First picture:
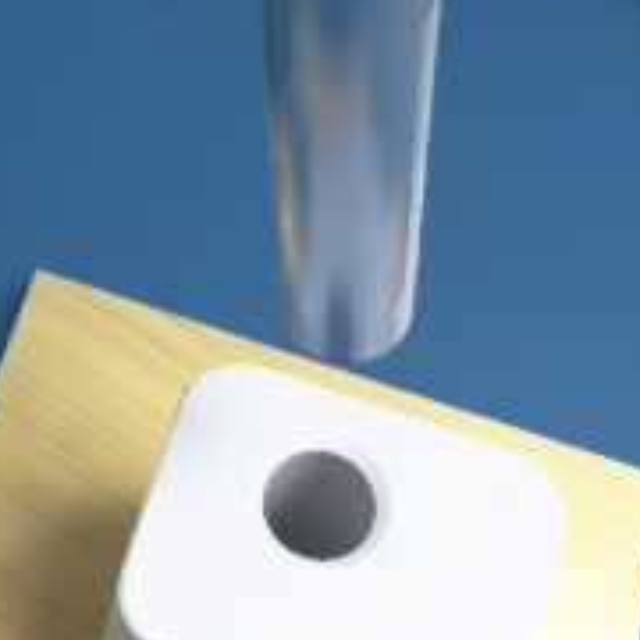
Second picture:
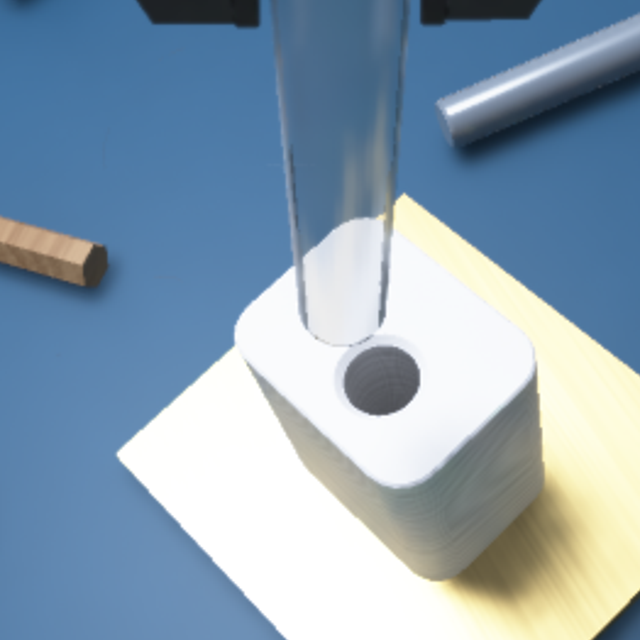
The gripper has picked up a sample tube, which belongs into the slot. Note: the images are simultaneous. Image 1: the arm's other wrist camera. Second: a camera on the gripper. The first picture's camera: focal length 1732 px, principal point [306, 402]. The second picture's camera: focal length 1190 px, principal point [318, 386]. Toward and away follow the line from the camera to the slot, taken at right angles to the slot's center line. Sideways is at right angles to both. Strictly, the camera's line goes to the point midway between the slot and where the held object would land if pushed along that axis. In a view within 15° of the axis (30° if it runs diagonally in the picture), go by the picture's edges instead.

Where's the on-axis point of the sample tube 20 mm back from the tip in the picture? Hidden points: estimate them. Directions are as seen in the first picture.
[347, 207]
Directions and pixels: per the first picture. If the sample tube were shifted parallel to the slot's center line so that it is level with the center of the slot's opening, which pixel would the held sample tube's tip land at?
[283, 443]
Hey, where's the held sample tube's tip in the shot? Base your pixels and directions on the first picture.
[347, 307]
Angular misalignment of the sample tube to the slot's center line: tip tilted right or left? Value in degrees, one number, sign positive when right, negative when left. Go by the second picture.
-8
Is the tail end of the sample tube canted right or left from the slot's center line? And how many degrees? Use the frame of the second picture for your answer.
8° right
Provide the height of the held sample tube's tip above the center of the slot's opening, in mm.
37.1
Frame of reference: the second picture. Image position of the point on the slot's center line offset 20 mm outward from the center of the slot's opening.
[360, 318]
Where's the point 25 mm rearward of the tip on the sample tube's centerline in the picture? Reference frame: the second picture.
[341, 218]
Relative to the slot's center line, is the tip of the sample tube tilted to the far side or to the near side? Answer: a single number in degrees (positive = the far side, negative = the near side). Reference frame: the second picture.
+8
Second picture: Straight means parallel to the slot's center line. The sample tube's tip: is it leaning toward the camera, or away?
away
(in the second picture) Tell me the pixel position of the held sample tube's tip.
[342, 308]
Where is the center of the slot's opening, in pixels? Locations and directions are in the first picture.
[321, 500]
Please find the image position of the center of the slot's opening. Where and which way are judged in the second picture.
[380, 376]
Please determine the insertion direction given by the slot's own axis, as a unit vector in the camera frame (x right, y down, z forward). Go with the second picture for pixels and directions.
[0.19, 0.43, 0.88]
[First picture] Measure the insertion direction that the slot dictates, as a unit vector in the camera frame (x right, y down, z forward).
[-0.17, 0.36, 0.92]
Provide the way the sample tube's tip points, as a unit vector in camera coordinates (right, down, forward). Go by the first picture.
[0.02, 0.35, 0.94]
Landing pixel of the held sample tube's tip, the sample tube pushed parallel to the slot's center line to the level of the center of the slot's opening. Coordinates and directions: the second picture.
[382, 419]
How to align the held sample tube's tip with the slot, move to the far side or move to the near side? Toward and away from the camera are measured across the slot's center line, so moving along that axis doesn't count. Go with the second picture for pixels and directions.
far side
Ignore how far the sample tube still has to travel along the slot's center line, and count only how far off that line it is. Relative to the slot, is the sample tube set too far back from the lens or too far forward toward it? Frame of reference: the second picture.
Too far forward toward the lens, 7.6 mm.
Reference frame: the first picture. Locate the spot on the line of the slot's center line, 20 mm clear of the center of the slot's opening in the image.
[357, 439]
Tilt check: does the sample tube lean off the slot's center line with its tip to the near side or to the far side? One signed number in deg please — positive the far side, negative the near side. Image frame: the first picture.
+6
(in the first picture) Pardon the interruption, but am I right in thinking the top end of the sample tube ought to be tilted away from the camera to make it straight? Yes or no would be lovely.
Yes
